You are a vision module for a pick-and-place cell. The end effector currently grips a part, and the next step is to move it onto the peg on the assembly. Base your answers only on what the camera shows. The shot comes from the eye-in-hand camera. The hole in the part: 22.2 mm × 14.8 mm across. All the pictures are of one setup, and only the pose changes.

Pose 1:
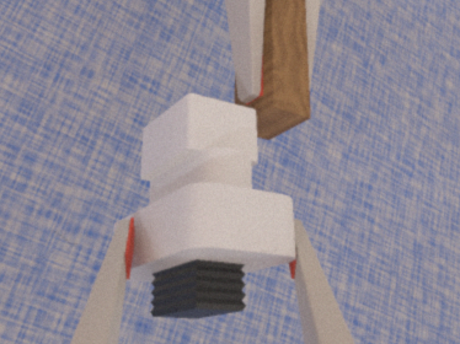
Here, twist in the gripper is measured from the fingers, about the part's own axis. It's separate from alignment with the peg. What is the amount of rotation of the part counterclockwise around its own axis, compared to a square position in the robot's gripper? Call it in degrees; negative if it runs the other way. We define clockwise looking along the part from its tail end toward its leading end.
-30.0
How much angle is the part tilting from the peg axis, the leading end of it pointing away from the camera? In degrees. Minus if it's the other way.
-0.7
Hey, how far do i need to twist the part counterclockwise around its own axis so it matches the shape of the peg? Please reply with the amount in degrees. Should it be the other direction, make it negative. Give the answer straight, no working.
0.4
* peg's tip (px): [271, 124]

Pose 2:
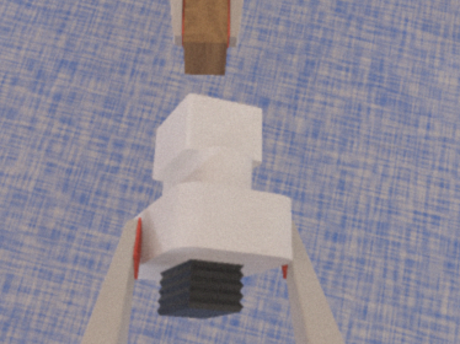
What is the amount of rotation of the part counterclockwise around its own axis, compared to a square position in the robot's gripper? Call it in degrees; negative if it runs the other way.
-21.3
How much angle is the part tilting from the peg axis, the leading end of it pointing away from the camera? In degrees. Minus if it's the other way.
0.0
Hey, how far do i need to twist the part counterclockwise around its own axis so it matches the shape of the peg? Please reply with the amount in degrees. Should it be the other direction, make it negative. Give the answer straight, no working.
21.3
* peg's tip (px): [205, 59]

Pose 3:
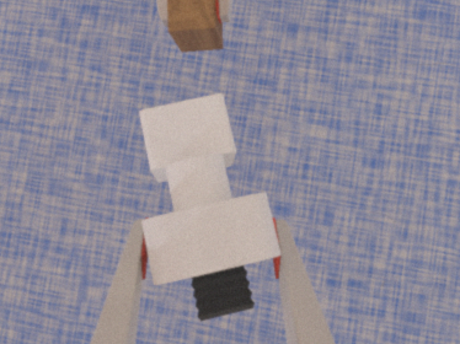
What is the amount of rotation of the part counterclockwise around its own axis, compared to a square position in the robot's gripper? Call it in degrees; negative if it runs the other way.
0.0
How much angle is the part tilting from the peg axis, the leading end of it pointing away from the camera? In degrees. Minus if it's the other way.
2.0
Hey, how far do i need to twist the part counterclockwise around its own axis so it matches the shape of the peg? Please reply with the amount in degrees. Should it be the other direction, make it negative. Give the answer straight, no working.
9.1
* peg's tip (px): [197, 40]

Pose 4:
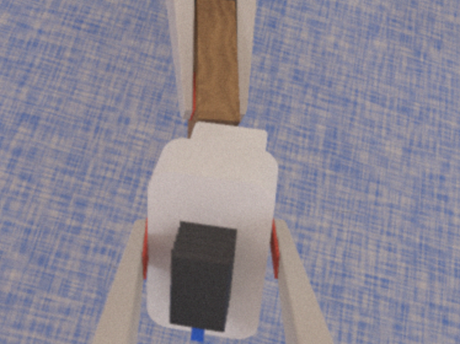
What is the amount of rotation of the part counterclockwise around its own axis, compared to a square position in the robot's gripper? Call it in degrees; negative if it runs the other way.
-2.5
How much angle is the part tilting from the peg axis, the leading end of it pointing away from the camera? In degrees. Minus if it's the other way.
32.0
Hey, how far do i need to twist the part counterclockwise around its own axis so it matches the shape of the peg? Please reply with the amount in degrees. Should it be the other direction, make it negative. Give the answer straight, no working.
-10.0
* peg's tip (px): [213, 134]

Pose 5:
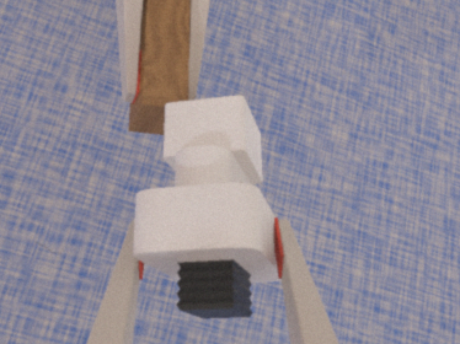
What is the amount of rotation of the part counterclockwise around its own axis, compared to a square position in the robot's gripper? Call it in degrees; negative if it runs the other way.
14.7
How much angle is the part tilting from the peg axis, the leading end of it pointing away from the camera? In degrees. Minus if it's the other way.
0.0
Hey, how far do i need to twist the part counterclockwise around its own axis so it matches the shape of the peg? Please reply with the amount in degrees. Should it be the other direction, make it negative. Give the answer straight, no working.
-31.3
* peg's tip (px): [157, 120]
